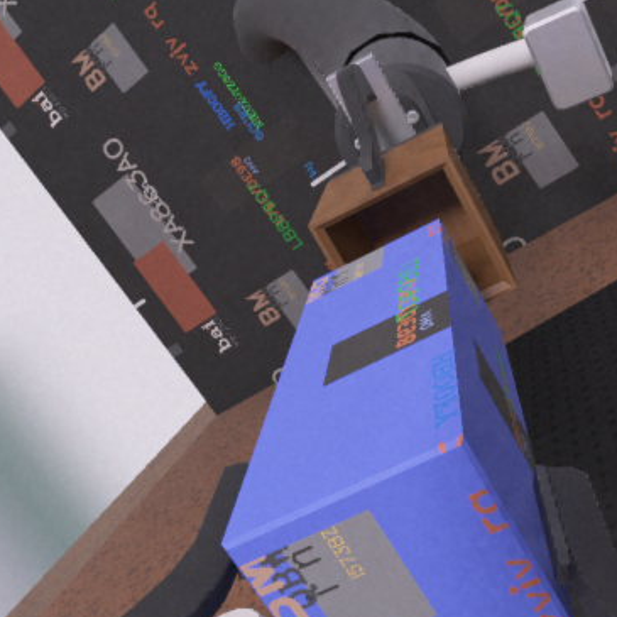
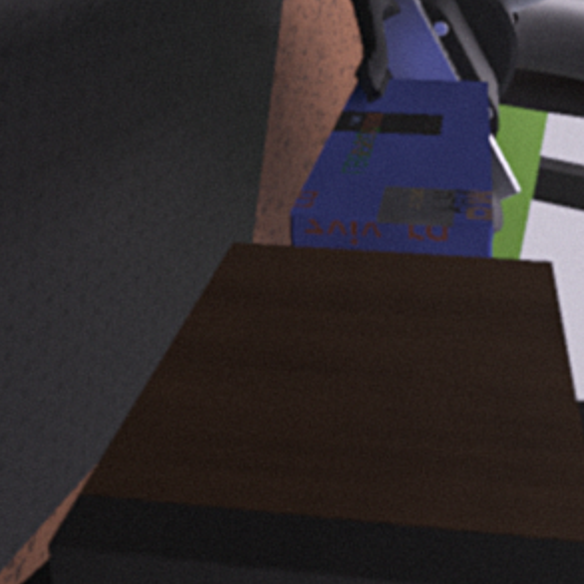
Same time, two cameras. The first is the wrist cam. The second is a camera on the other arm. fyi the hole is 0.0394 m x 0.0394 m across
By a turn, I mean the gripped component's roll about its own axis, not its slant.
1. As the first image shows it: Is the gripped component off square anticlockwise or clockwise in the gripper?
Anticlockwise
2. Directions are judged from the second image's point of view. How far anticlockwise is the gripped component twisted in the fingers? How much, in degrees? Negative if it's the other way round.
-29
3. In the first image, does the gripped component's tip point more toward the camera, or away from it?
Away
